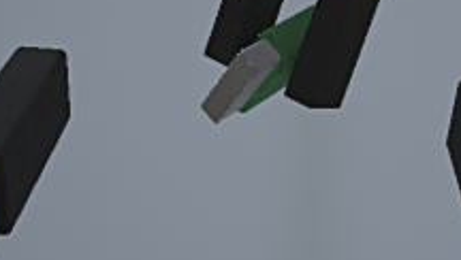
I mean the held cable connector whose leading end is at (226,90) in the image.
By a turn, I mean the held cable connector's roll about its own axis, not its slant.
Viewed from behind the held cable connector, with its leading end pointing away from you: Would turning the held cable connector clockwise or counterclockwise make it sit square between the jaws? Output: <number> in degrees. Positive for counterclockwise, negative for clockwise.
-30.7
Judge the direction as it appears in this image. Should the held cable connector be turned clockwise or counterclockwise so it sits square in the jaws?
Counterclockwise
